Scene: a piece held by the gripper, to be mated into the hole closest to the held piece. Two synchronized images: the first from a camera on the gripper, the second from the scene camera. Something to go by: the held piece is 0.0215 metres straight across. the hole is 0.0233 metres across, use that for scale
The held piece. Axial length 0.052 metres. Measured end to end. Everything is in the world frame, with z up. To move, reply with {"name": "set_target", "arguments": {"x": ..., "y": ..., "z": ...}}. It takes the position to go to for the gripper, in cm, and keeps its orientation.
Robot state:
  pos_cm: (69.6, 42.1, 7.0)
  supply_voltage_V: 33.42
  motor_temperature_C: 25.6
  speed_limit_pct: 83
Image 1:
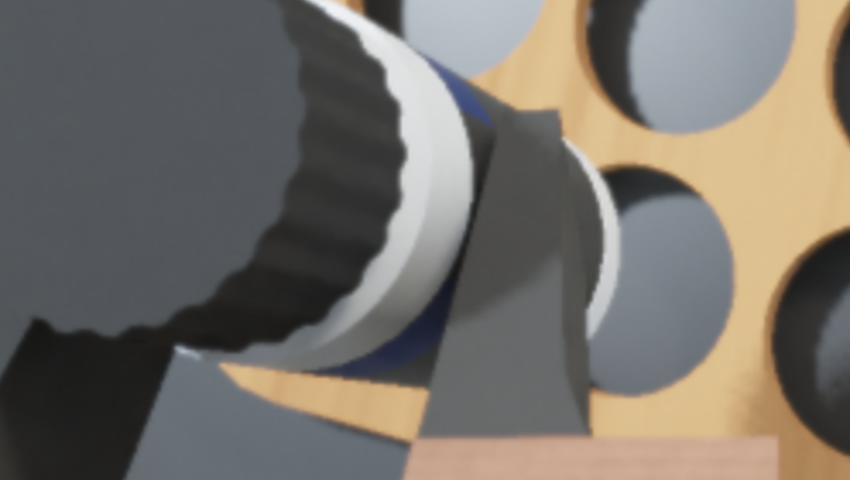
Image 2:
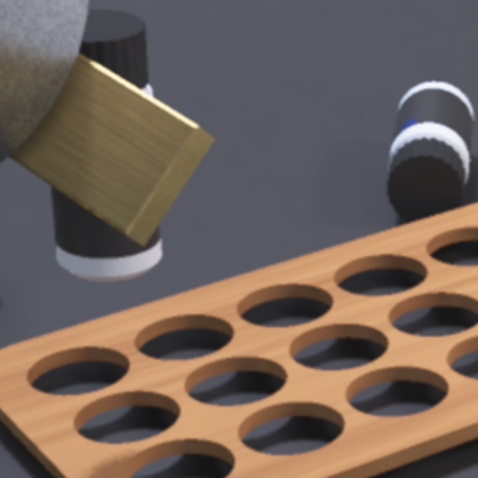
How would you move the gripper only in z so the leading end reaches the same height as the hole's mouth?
{"name": "set_target", "arguments": {"x": 69.6, "y": 42.1, "z": 3.2}}

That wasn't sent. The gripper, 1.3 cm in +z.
{"name": "set_target", "arguments": {"x": 69.6, "y": 42.1, "z": 8.3}}
